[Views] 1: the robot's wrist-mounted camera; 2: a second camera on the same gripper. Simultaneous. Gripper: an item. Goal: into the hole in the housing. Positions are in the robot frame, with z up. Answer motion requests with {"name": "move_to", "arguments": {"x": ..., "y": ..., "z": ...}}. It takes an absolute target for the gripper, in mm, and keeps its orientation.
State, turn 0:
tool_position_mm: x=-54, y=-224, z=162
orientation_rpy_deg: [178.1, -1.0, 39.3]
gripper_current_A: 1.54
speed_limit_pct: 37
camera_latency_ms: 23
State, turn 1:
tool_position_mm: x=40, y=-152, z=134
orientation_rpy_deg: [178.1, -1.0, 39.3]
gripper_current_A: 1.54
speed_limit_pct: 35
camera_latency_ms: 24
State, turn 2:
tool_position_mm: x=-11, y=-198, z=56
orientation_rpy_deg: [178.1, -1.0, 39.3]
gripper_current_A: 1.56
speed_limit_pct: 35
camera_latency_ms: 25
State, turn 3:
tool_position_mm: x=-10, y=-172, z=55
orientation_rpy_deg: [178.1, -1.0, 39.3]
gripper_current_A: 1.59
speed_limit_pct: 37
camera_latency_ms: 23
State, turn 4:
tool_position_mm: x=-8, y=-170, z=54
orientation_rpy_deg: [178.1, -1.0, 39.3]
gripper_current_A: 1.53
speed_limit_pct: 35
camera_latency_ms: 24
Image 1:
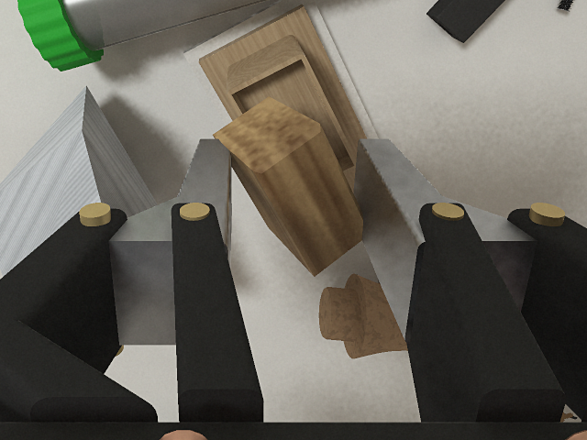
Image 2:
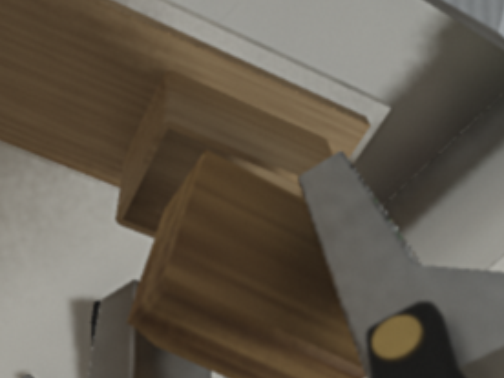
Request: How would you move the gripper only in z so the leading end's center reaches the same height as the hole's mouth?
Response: {"name": "move_to", "arguments": {"x": -8, "y": -170, "z": 40}}
